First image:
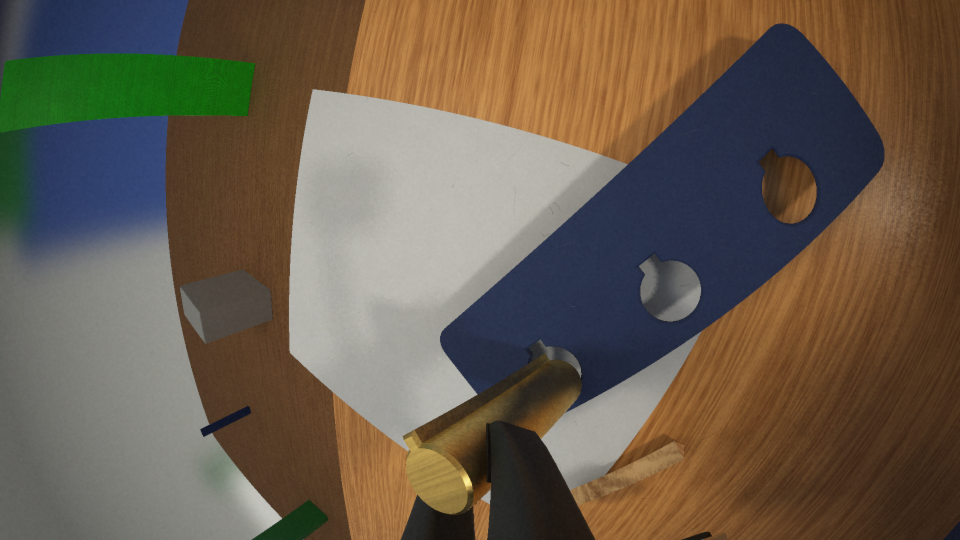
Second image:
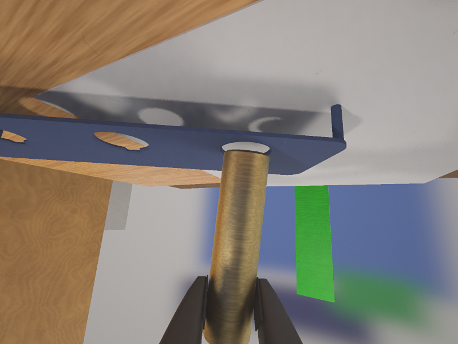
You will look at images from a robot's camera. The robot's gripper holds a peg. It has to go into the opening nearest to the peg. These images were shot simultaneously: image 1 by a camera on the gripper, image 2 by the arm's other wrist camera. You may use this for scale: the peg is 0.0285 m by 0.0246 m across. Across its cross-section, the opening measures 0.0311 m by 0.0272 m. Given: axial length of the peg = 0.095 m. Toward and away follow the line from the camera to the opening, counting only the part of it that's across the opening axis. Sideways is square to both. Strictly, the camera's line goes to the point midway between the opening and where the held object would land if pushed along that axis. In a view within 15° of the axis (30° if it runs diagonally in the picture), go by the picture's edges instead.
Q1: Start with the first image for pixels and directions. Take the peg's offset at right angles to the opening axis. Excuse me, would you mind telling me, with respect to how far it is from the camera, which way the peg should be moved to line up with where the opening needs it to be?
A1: Nearer the camera

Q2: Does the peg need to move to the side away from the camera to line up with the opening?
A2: No

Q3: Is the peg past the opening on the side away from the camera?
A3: Yes

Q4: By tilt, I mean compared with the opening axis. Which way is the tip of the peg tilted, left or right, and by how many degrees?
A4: Right, 8.1 degrees

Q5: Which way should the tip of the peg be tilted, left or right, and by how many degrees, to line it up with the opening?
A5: Left, 8.1 degrees

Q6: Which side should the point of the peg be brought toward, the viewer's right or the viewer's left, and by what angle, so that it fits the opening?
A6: The viewer's left, 8.1°

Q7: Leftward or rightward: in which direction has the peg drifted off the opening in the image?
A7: Rightward

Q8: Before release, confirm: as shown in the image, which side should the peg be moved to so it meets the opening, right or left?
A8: Left

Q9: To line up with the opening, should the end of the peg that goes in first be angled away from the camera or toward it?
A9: toward

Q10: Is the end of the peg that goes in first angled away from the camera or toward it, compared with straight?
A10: away
